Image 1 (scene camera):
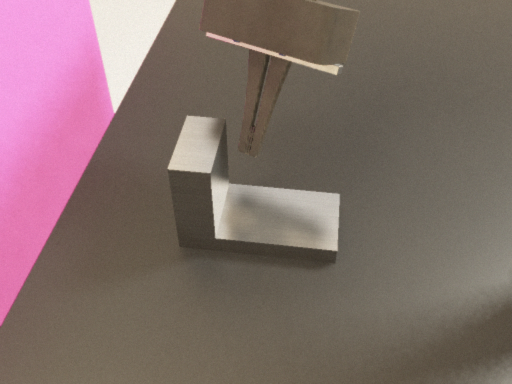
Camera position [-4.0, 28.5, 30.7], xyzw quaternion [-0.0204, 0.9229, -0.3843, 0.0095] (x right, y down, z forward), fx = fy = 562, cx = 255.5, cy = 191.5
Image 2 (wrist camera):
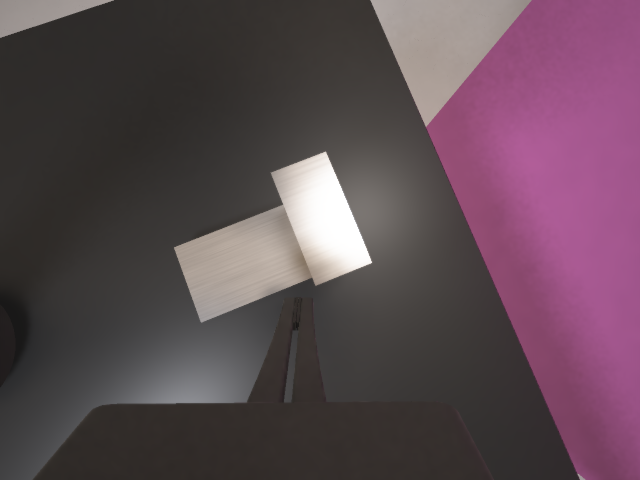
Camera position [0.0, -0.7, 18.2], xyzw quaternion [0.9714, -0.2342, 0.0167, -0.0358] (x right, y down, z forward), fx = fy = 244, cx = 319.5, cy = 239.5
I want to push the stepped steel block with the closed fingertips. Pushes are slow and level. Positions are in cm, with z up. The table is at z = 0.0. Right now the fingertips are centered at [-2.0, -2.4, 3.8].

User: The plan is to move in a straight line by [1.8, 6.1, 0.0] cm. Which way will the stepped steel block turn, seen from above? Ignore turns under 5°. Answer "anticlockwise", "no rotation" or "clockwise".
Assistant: no rotation
